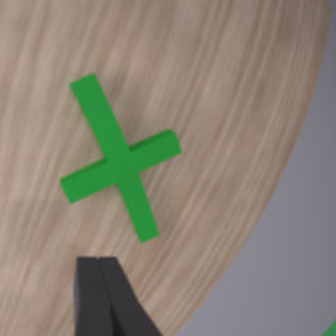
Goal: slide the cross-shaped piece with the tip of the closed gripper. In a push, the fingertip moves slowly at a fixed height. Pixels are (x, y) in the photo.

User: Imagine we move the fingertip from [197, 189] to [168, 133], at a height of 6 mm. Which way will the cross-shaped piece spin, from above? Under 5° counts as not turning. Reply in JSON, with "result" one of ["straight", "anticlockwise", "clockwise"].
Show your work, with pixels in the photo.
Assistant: In the photo, it goes mostly up.
The center of mass is at [121, 164].
The push's line passes right of the center of mass.
Pushing up, right of the center of mass, turns it counterclockwise.
Answer: {"result": "anticlockwise"}
